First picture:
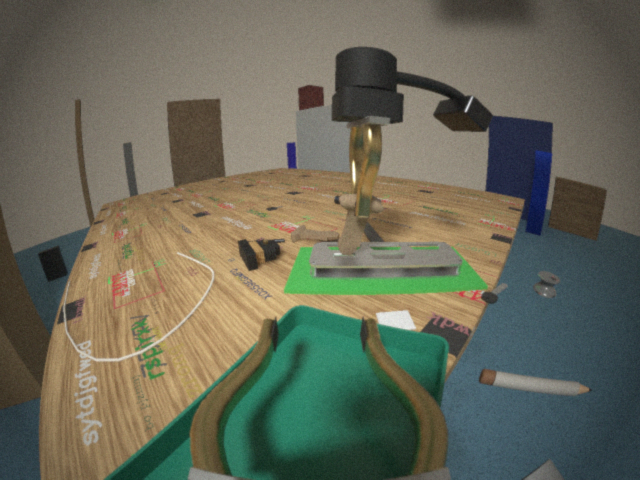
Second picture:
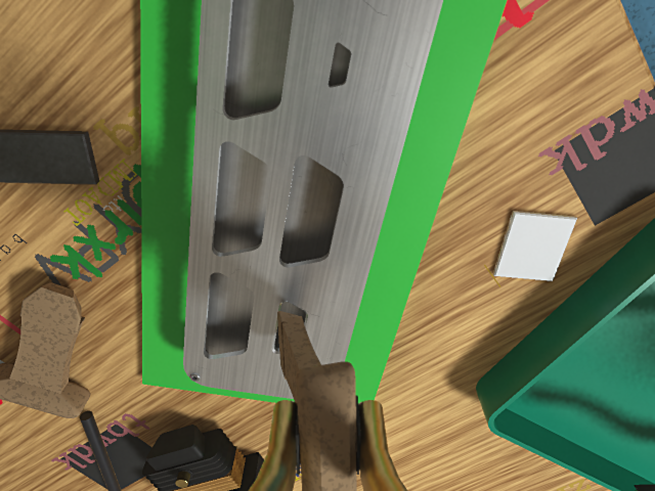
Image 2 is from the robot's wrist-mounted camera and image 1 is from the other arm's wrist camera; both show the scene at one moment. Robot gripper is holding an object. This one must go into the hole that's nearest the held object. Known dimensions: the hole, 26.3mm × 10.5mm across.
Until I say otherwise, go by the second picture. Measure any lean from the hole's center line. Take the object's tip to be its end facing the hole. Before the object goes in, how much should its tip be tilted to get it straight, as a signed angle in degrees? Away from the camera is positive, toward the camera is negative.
-13.6°
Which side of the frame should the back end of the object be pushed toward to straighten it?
Left
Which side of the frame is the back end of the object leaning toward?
Right
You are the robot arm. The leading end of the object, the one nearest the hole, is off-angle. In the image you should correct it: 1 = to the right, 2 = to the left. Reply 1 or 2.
1
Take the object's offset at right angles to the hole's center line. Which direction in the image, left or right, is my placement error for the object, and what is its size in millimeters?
Left, 2 mm
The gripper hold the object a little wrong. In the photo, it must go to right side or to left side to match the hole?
Right side
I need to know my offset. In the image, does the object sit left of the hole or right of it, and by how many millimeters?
Left of it, 2 mm
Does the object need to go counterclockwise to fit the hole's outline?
No
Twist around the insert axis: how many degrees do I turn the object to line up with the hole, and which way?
10.6°, clockwise
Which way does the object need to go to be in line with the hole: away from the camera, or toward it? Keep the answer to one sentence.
It needs to go away from the camera.
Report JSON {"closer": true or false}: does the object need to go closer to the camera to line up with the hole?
{"closer": false}
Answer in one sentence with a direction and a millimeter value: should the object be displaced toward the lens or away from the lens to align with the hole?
It should be displaced 2 mm away from the lens.
